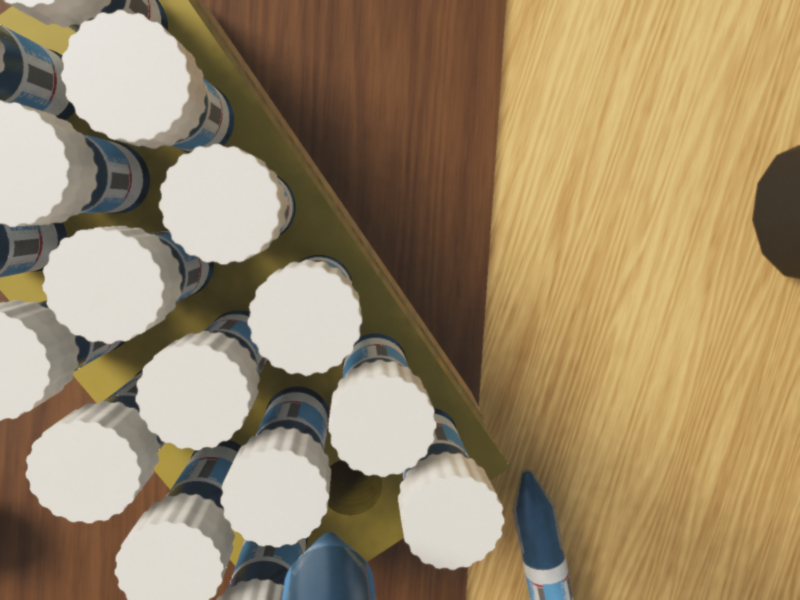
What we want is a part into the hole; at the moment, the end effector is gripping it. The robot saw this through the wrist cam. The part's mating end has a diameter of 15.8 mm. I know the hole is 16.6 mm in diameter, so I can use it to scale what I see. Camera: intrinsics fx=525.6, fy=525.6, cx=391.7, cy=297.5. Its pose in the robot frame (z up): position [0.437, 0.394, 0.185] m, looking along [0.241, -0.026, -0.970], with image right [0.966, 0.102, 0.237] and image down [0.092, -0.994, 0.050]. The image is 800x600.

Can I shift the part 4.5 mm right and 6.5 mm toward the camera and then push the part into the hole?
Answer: Not yet. That move goes the wrong way. Swing the part's back end 3° left and 3° away from the camera, pivoting on its tip. Move the part 4.5 mm right and 6.5 mm away from the camera. Then guide it straight in.
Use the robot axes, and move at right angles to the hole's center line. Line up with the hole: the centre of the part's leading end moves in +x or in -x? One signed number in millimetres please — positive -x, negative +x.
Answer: -4.9
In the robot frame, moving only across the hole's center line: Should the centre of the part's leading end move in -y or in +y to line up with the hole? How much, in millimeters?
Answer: 6.2 mm -y
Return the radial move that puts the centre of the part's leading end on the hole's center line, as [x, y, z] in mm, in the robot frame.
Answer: [4.9, -6.2, -0.1]
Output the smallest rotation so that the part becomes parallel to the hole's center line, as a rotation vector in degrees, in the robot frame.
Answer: [3, -2, 0]
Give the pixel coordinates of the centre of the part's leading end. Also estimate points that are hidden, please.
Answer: (329, 541)
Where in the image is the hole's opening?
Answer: (351, 486)
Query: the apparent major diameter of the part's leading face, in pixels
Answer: 20
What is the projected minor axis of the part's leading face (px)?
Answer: 18
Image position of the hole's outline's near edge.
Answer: (352, 458)
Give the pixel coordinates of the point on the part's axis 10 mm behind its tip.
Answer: (329, 572)
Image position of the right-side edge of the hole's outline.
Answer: (382, 487)
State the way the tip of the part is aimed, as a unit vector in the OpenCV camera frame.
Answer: [-0.12, -0.12, 0.99]
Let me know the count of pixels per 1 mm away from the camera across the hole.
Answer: 3.5
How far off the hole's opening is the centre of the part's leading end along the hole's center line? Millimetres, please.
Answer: 32.8 mm
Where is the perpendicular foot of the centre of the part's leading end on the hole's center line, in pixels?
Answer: (350, 570)
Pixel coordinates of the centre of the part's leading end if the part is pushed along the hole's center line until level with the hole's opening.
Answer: (335, 463)
